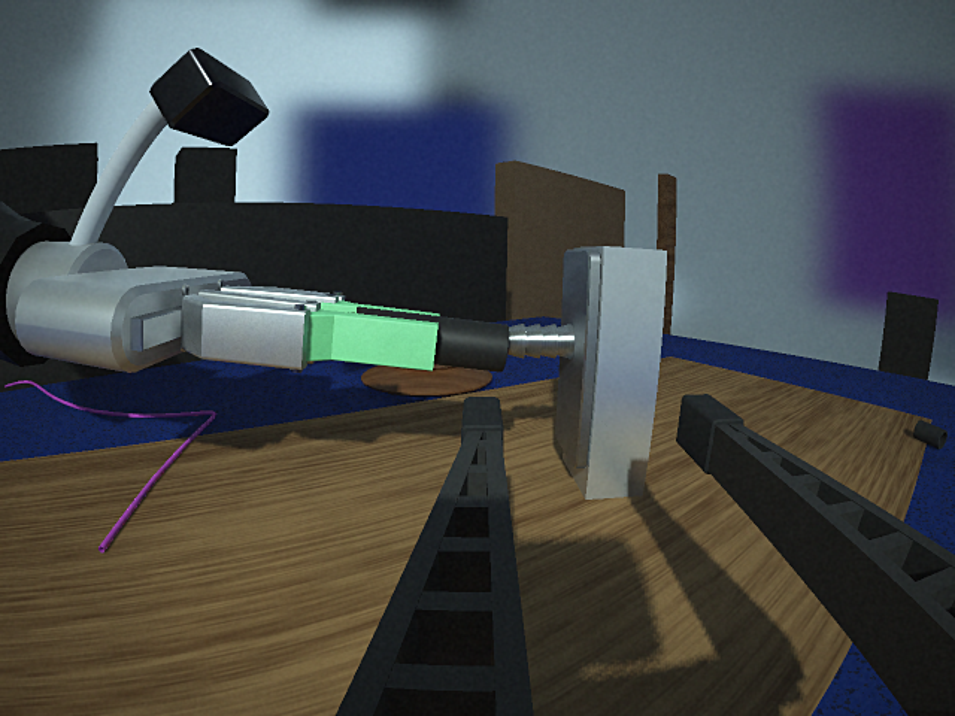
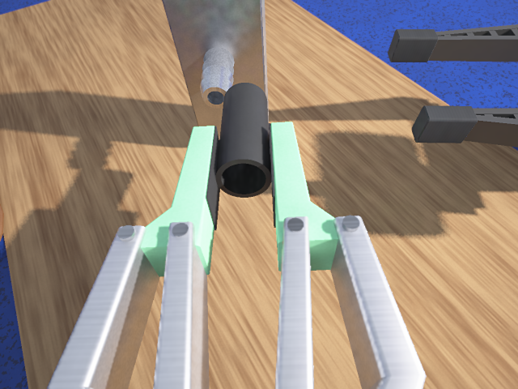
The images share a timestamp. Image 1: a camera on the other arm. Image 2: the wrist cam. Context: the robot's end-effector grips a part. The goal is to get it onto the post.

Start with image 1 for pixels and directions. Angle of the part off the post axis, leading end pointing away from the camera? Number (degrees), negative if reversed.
+1
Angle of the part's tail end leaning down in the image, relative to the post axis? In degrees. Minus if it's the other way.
-7
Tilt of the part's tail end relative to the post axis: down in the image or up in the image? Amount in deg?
up, 7 deg
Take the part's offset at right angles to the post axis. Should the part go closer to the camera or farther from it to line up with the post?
Farther
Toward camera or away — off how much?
13.6 mm toward the camera.
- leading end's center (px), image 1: [504, 348]
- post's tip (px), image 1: [507, 340]
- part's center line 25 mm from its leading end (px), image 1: [446, 341]
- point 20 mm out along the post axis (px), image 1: [463, 340]
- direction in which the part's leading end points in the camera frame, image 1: [0.99, 0.12, 0.09]
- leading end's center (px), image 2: [245, 102]
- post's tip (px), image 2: [215, 98]
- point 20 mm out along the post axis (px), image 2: [213, 128]
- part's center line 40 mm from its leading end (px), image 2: [244, 160]
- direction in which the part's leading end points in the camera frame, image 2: [-0.02, -0.75, 0.66]
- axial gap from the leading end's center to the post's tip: 3.1 mm
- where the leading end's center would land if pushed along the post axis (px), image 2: [245, 97]
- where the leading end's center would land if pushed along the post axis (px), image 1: [511, 348]
